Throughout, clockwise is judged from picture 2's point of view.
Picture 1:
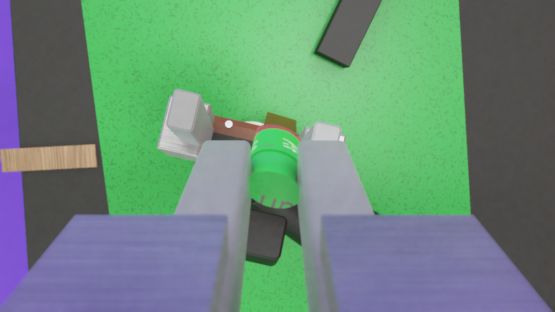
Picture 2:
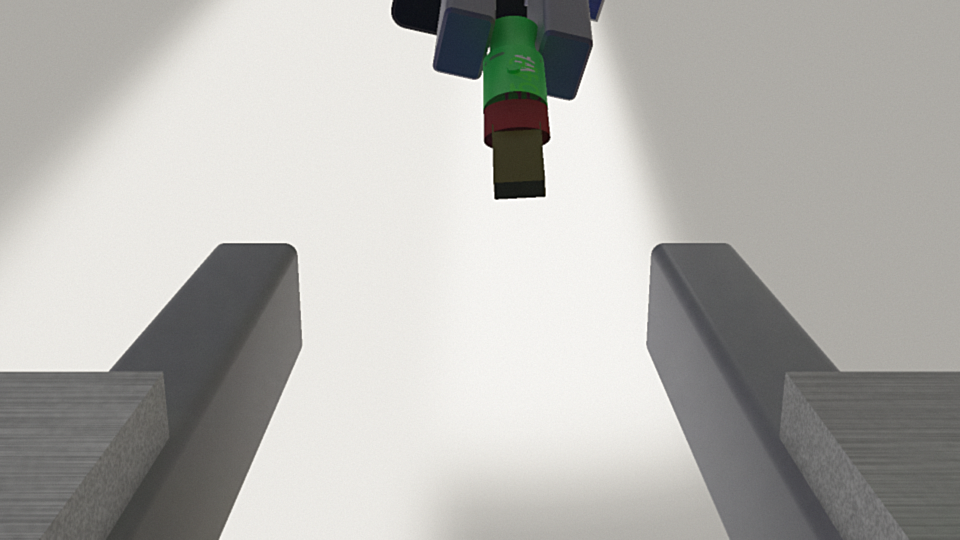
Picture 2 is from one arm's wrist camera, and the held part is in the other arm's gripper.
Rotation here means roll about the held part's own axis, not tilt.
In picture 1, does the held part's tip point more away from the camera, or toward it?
Away
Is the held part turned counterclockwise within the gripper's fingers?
Yes
